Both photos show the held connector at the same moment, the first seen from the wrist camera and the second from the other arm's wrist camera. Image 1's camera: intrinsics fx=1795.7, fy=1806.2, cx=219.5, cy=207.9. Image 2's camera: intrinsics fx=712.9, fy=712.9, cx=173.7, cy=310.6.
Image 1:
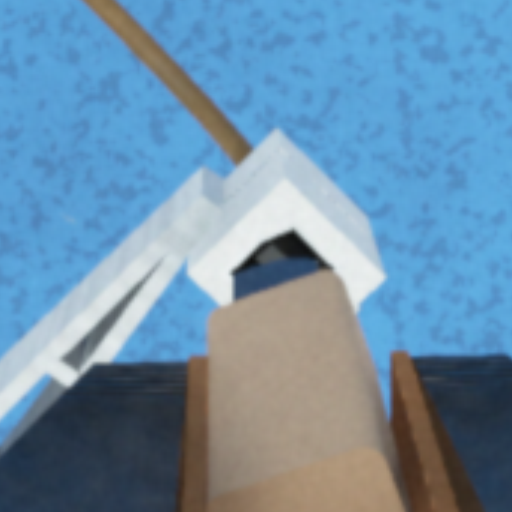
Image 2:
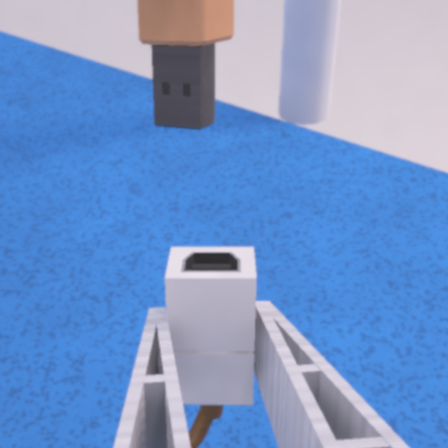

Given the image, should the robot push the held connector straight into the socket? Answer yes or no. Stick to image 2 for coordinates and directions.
No. Roll the held connector 25.1° anticlockwise, as seen from its tail end. Move the held connector 3 mm to the right and 3 mm toward the viewer. Then slide it straight in.
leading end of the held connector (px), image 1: (286, 302)
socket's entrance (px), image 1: (286, 275)
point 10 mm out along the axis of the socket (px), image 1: (290, 306)
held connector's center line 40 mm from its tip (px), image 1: (309, 488)
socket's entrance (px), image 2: (211, 261)
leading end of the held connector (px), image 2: (188, 123)
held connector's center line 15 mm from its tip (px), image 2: (186, 19)
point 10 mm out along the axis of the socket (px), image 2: (211, 203)
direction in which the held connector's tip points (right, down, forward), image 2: [0.02, 0.90, 0.44]
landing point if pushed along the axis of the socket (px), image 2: (190, 256)
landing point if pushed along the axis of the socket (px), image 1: (278, 234)
